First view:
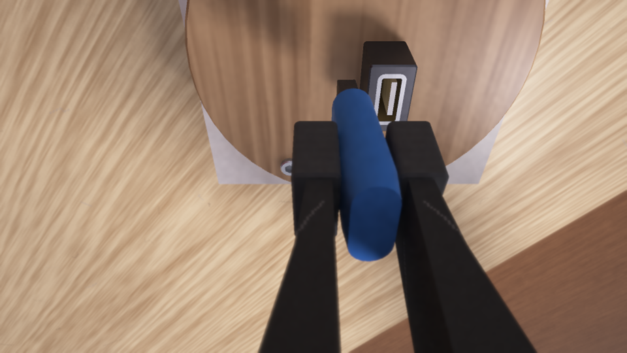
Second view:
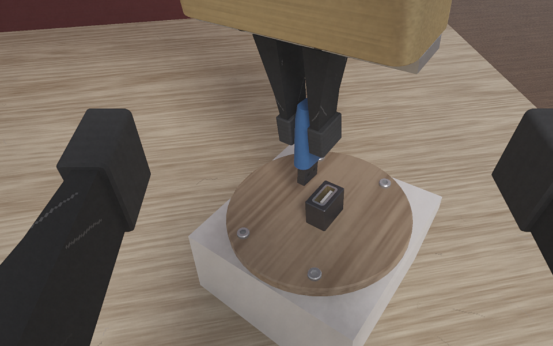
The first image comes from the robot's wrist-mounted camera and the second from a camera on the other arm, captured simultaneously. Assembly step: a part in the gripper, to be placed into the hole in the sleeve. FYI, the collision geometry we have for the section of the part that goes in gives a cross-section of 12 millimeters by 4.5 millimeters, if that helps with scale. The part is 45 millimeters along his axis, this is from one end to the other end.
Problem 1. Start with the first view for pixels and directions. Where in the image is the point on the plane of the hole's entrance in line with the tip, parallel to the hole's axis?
(344, 94)
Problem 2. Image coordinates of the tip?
(345, 102)
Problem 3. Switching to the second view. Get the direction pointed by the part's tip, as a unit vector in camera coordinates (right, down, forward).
[0.01, 0.77, 0.64]
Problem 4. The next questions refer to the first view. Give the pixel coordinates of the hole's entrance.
(389, 100)
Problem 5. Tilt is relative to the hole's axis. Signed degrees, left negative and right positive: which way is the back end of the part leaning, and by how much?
+3°
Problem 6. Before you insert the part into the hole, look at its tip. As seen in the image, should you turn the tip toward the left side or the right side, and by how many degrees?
The right side, 3 degrees
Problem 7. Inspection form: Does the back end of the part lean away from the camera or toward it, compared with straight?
The back end leans 4° toward the camera.
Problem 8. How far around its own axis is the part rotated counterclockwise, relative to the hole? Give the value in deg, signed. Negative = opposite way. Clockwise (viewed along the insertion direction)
0
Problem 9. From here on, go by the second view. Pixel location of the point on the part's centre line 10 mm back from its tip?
(308, 163)
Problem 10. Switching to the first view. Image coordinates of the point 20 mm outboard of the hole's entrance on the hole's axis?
(402, 146)
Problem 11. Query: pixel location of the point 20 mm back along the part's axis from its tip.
(354, 144)
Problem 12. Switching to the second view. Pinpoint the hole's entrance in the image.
(324, 194)
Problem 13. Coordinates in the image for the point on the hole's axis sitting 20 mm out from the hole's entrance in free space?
(325, 164)
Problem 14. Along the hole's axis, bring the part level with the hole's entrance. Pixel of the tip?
(307, 184)
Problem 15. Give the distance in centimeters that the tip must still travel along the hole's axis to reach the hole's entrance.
0.4 cm
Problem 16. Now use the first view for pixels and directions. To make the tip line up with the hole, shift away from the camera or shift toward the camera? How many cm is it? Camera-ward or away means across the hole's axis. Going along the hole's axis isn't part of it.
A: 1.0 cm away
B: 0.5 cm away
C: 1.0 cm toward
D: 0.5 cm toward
B
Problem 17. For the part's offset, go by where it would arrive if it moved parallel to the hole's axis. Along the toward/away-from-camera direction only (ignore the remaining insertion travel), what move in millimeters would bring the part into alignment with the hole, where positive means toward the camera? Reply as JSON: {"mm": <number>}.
{"mm": -5}
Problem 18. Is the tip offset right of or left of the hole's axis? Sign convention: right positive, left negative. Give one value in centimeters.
-1.1
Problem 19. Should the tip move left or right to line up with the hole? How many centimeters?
right, 1.1 cm
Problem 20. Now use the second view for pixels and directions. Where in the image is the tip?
(307, 178)
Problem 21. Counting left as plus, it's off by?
9 mm
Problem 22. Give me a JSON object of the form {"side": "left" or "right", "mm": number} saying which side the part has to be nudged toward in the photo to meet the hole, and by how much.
{"side": "right", "mm": 9}
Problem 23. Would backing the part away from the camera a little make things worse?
Yes
